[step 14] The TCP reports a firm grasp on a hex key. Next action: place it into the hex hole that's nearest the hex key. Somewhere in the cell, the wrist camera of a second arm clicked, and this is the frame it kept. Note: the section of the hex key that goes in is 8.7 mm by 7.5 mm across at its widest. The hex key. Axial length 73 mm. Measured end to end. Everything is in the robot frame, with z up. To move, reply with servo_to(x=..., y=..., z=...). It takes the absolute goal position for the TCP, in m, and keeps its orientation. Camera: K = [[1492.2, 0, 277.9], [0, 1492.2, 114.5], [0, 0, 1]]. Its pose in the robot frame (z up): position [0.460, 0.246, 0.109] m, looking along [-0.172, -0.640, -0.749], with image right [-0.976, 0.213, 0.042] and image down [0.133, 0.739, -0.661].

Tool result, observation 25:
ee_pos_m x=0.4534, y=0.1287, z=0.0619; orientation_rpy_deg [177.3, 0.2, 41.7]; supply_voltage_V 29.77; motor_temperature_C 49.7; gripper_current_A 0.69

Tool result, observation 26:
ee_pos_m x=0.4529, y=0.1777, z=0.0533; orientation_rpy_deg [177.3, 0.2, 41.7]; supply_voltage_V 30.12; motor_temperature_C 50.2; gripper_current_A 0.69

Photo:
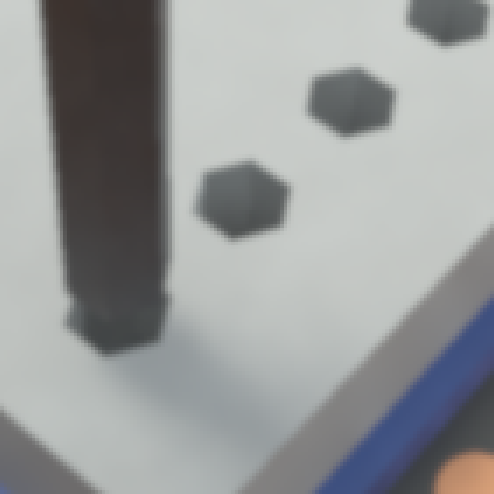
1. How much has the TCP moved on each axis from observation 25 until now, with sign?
x=-0.0005, y=0.0490, z=-0.0086
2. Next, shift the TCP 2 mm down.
servo_to(x=0.4529, y=0.1777, z=0.0513)
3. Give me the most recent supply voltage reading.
30.12 V
